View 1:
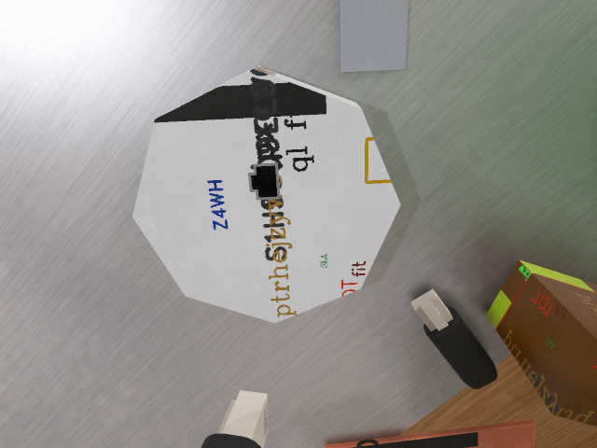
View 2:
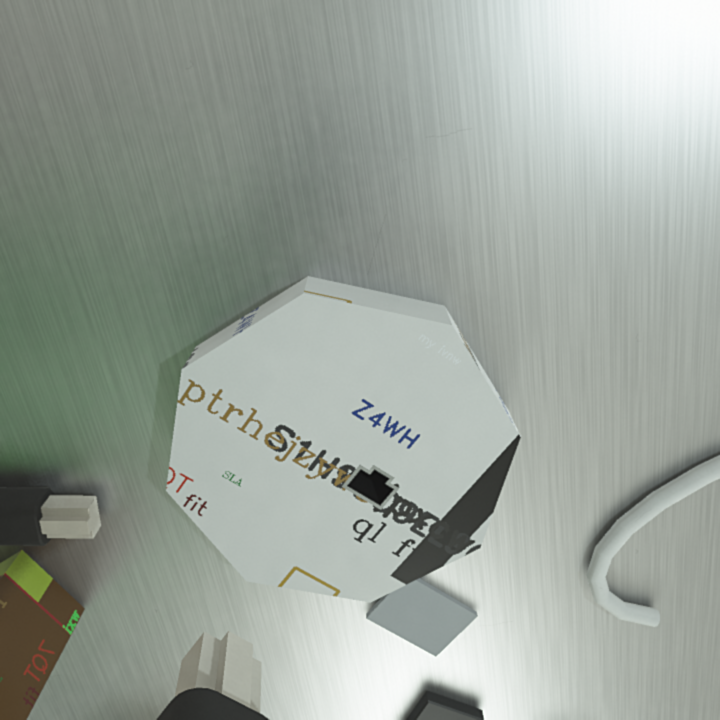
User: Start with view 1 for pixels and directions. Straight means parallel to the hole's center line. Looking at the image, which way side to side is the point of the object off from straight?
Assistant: Right
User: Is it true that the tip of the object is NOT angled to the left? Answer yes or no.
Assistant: yes
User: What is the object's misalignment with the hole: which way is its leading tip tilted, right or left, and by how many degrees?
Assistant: Right, 10 degrees
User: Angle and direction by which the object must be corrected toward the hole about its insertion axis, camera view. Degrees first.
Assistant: 3° counterclockwise
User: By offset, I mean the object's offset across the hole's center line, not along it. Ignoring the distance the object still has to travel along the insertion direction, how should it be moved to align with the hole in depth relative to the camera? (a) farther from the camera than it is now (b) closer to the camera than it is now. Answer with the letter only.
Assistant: b
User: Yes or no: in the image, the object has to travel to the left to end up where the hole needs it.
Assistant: Yes
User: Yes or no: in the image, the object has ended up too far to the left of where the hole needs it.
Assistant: No
